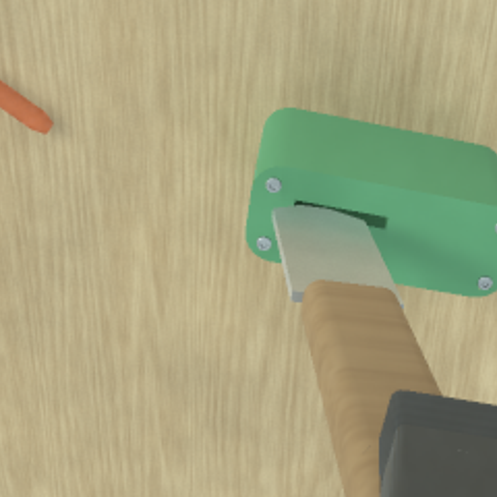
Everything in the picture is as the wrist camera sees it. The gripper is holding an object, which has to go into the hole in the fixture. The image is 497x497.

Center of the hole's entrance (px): [340, 214]
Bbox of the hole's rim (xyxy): [292, 200, 388, 229]
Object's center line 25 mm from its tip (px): [326, 242]
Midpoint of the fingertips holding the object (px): [420, 487]
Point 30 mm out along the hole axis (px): [339, 270]
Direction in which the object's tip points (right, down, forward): [-0.15, -0.49, 0.86]
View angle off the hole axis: 26°
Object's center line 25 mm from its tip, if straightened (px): [312, 254]
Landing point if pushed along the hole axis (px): [315, 207]
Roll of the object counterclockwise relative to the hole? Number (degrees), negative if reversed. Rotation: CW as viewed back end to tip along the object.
0
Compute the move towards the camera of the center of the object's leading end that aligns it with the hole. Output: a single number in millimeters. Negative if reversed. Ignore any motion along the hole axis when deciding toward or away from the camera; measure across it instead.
-1.7
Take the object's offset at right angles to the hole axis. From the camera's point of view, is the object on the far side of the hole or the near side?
The near side
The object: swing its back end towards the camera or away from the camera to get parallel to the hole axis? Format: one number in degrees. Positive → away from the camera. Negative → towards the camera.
8
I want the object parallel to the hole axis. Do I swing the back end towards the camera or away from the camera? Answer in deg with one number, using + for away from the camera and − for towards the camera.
8
